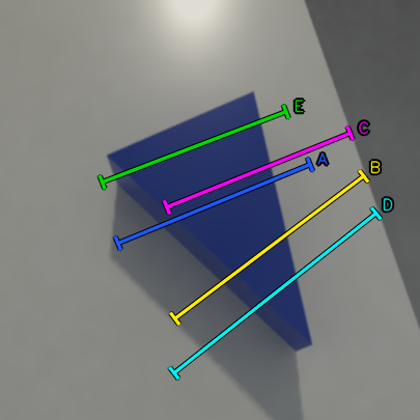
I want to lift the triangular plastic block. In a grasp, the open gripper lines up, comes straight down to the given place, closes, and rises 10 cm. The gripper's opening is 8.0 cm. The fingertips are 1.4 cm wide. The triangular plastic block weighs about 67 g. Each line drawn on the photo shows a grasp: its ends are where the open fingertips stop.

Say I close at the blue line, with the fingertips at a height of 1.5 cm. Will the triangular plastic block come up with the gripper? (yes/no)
yes
